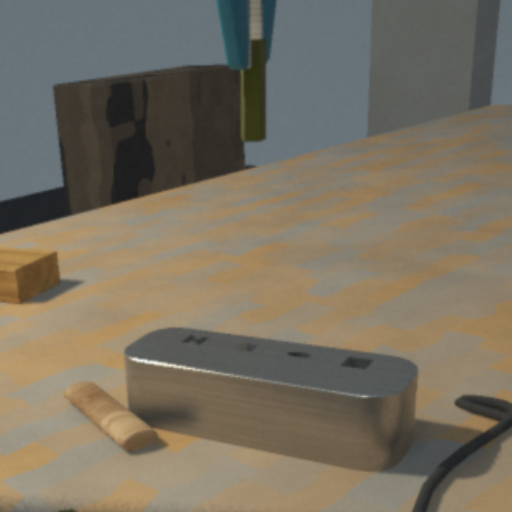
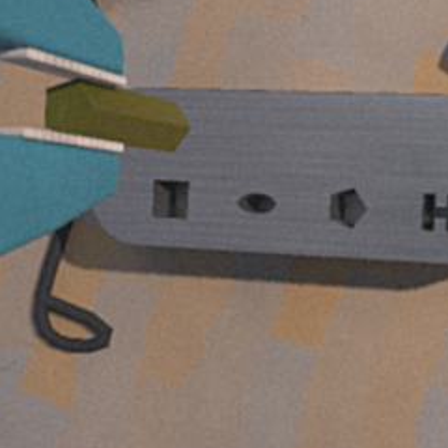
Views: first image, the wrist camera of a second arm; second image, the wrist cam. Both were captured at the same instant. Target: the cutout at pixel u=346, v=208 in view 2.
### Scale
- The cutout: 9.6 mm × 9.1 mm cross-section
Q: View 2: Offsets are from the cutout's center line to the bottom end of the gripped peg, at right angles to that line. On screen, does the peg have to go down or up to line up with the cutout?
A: Down
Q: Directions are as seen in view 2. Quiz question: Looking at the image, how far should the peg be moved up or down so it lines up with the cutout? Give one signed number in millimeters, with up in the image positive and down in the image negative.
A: -10 mm
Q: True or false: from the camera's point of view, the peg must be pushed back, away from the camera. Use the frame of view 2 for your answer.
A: False
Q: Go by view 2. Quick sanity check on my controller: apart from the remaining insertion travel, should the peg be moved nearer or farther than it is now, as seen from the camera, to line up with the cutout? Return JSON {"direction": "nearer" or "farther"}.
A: {"direction": "nearer"}
